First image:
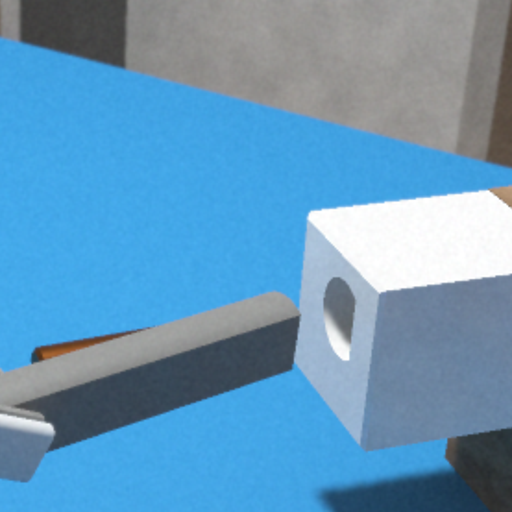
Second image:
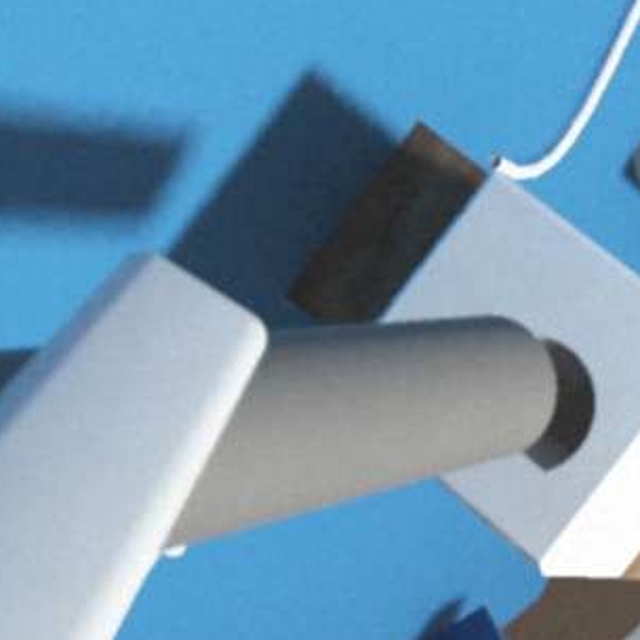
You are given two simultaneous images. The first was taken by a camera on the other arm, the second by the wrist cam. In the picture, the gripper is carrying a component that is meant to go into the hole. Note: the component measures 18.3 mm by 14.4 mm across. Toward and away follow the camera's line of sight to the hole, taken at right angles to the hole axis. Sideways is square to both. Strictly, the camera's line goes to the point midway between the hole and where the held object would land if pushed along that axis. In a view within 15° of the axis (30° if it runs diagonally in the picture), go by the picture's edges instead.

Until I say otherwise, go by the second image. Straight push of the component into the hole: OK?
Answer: Not yet. Tilt the component's rear end 14 deg toward the top of the picture and 4 deg nearer to the camera, pivoting on its leading end. Twist it 4 deg anticlockwise, as seen from its rear end. Move the component 1.0 mm nearer to the camera. Then guide it straight in.
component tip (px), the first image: [282, 330]
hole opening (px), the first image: [341, 318]
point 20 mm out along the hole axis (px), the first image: [259, 330]
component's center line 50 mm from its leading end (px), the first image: [91, 391]
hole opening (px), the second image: [527, 404]
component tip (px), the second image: [490, 386]
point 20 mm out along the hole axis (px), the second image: [483, 385]
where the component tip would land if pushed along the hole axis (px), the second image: [522, 400]
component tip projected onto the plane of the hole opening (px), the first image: [341, 322]
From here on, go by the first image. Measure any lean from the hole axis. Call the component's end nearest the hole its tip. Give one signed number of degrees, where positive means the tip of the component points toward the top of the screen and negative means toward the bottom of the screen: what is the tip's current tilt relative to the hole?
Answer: 8
